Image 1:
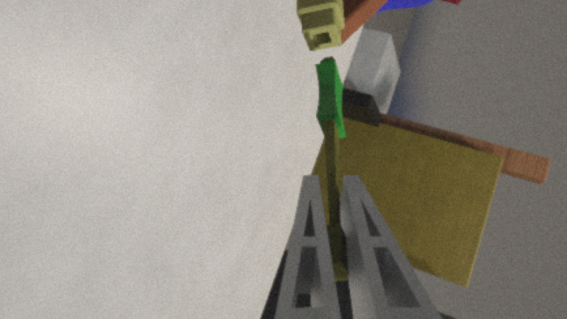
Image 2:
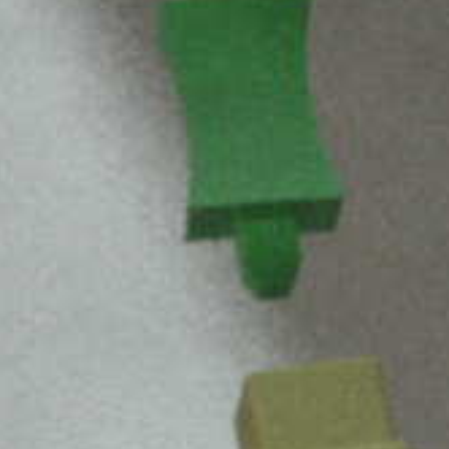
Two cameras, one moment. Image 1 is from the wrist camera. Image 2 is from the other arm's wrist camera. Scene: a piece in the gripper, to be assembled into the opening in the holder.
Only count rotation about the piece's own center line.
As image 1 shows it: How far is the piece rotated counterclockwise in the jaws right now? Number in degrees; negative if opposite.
18.9
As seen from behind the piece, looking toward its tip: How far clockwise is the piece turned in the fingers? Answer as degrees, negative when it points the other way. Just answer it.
-18.9
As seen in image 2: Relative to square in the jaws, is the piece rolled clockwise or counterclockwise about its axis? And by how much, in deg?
Clockwise, 18.9°
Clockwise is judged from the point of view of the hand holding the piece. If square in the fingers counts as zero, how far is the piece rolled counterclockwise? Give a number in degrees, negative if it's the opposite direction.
18.9
